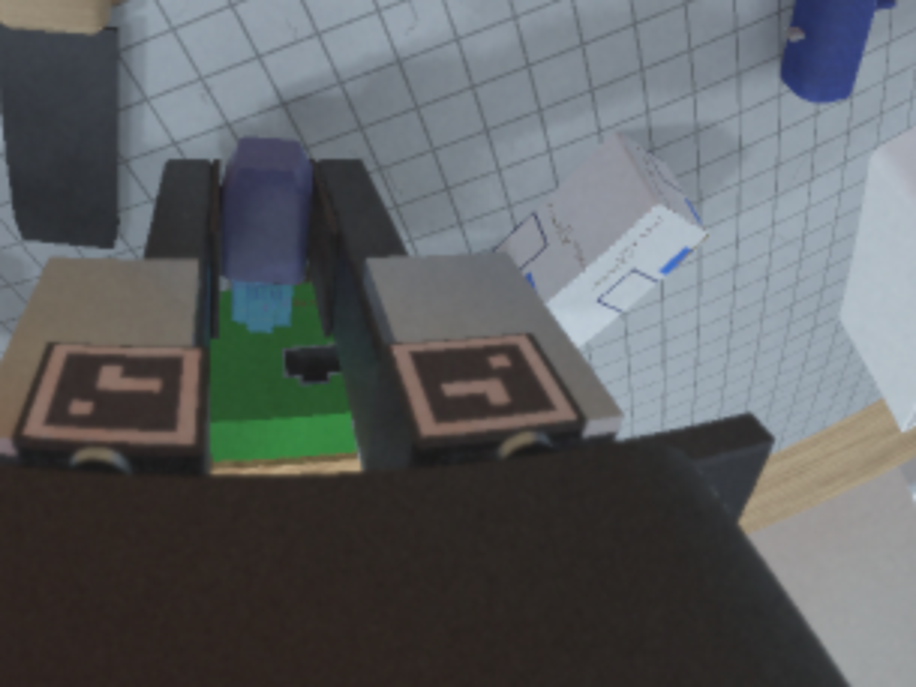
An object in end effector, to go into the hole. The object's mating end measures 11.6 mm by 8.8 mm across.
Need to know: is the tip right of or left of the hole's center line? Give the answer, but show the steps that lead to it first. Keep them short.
Tip at (262, 313), hole at (313, 360)
Gap along the axis ≈ 18.2 mm
Pushed straight in, it lands at (270, 363)
Its miss has a component of 42.7 px left
Scale that way ≈ 4.52 px/mm
Offset = 42.7 / 4.52 = 9.4 mm
Answer: Left

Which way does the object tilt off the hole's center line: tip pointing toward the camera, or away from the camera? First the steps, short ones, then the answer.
Tip at (262, 313)
30 mm back along its center line: (266, 199)
If it were straight, that would be at (244, 208)
The difference has a component of 7.9 px away from the camera
At about 3.73 px/mm, that's 7.9 / 3.73 = 2.1 mm
Its back end leans asin(2.1 / 30) = 4° that way, so its tip points toward the camera
Answer: Toward

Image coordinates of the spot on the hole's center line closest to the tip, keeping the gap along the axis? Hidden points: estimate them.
(308, 310)

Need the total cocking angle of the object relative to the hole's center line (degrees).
9°
